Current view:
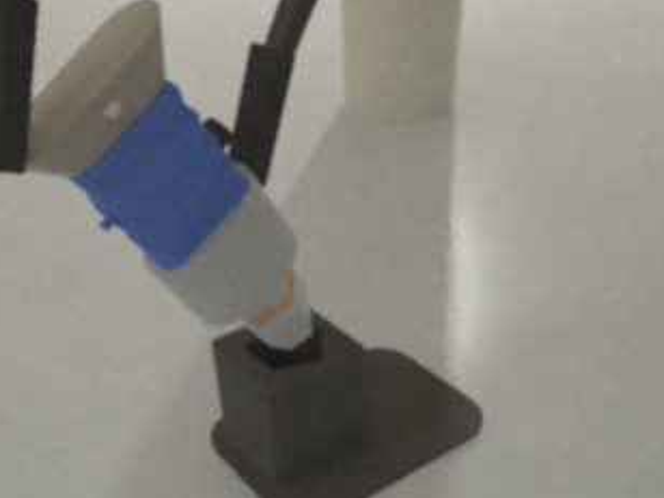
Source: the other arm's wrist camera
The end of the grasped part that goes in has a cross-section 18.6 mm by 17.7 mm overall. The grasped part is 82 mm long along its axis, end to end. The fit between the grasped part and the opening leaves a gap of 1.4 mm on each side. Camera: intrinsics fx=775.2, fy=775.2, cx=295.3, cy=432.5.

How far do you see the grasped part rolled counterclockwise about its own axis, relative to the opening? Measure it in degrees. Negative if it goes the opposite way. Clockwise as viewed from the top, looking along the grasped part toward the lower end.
1
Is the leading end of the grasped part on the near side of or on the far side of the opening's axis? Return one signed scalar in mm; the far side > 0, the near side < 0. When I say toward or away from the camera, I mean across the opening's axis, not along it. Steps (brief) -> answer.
Lower end at [295, 330], opening at [286, 344]
Gap along the axis ≈ 6.8 mm
Pushed straight in, it lands at [296, 351]
Its miss has a component of 8.2 px to the near side
Scale that way ≈ 2.17 px/mm
Offset = 8.2 / 2.17 = 3.8 mm
So: -3.8
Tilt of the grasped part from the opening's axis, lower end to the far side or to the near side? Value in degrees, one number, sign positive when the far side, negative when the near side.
17
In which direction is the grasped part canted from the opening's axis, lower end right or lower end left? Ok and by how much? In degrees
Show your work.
Lower end at [295, 330]
50 mm back along its center line: [182, 202]
If it were straight, that would be at [282, 137]
The difference has a component of 102.5 px left
At about 4.69 px/mm, that's 102.5 / 4.69 = 21.9 mm
Its top leans asin(21.9 / 50) = 26° that way, so its lower end points right
So: 26 degrees right
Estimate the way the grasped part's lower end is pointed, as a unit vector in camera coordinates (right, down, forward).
[0.47, 0.44, 0.77]
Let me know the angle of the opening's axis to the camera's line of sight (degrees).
55
